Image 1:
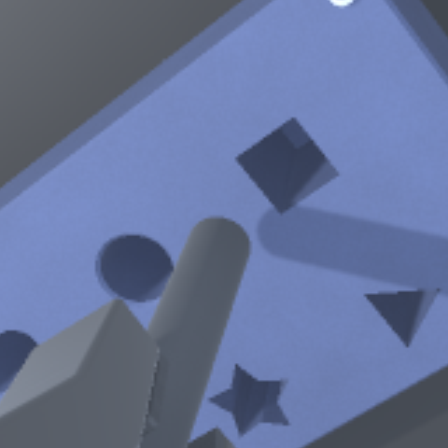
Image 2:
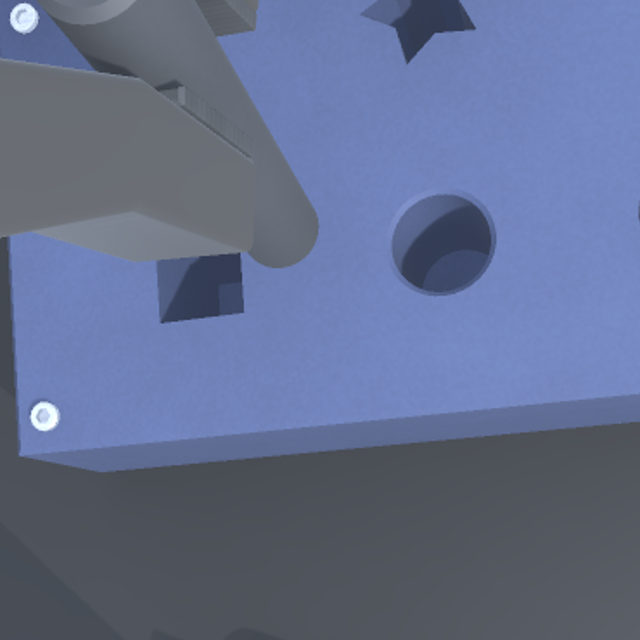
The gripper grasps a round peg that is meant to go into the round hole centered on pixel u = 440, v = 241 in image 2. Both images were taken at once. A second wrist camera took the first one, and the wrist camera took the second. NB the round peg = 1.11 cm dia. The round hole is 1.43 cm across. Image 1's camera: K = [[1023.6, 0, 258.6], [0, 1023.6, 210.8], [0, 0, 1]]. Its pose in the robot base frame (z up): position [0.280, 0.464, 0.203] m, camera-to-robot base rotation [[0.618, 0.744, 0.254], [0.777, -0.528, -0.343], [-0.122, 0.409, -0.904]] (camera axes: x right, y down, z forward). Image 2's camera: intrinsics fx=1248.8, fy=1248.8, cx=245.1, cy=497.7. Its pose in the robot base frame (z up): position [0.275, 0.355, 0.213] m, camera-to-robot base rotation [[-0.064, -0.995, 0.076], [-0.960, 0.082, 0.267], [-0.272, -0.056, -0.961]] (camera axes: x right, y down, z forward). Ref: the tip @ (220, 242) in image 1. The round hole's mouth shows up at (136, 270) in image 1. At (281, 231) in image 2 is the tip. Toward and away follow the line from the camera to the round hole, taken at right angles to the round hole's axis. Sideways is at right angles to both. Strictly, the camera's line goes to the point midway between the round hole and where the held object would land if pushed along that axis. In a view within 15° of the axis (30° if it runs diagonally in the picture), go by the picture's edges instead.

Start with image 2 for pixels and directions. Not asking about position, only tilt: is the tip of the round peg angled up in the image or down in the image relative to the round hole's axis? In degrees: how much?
Down, 1 deg
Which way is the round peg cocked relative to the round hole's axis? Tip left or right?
Left
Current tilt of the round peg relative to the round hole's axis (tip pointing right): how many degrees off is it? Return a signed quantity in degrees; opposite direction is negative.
-3
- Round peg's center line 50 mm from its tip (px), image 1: (150, 422)
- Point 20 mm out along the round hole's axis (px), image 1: (109, 324)
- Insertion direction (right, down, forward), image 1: [0.12, -0.41, 0.90]
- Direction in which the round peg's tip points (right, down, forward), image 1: [0.15, -0.45, 0.88]
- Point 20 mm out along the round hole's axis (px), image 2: (421, 202)
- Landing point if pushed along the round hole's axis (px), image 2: (296, 247)
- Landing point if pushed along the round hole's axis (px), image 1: (228, 220)
